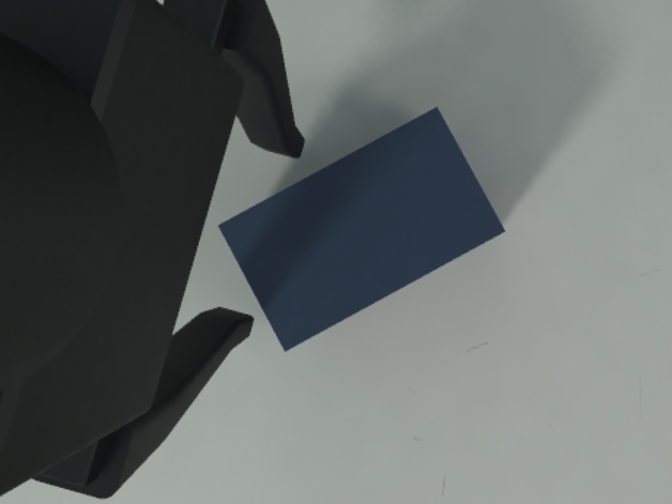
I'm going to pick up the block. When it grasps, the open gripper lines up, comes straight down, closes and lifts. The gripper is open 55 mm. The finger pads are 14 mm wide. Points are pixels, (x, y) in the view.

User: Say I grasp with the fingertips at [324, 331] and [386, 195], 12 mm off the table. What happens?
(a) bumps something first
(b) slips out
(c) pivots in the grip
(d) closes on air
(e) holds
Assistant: a
